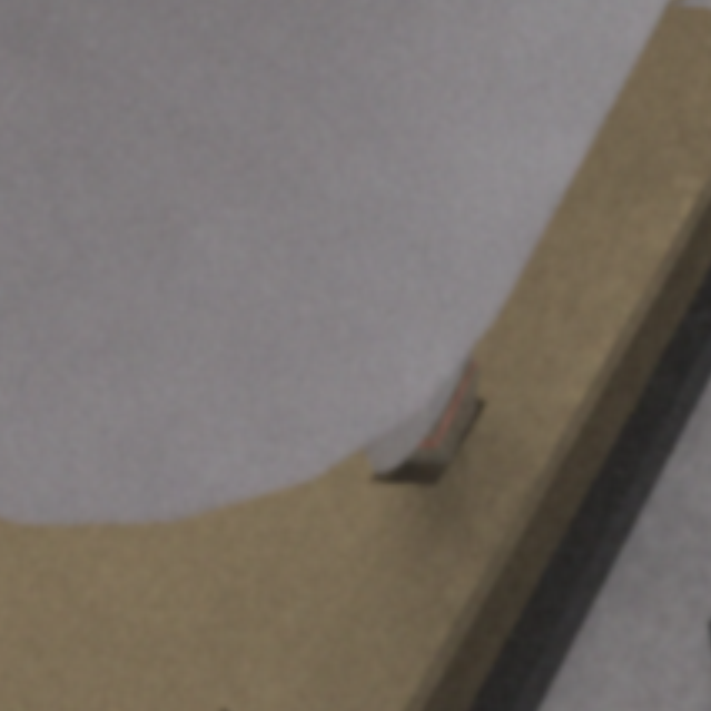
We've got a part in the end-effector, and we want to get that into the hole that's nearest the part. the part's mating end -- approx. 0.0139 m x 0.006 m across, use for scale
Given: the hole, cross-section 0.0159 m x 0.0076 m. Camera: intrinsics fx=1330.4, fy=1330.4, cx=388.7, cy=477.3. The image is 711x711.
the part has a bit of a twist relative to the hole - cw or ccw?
ccw

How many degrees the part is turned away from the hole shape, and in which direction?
4° counterclockwise

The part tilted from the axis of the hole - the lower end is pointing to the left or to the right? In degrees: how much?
right, 2°

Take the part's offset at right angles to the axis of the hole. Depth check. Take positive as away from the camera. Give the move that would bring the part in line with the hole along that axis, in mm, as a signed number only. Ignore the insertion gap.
+0.8

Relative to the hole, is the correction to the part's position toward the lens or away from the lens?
Away from the lens

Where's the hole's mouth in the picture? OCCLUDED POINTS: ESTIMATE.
[432, 435]

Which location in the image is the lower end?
[446, 432]

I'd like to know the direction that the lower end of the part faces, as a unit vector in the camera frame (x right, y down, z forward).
[0.29, 0.55, 0.78]

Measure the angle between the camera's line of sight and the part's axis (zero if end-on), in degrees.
40°

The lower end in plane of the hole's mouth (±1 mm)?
yes

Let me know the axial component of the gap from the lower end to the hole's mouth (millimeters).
0.4 mm

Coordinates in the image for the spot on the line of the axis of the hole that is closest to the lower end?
[431, 432]

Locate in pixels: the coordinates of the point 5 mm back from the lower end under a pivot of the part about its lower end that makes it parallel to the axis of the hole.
[435, 402]

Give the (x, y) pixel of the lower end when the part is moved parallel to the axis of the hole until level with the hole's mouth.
[447, 435]

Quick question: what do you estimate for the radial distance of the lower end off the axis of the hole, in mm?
1.7 mm
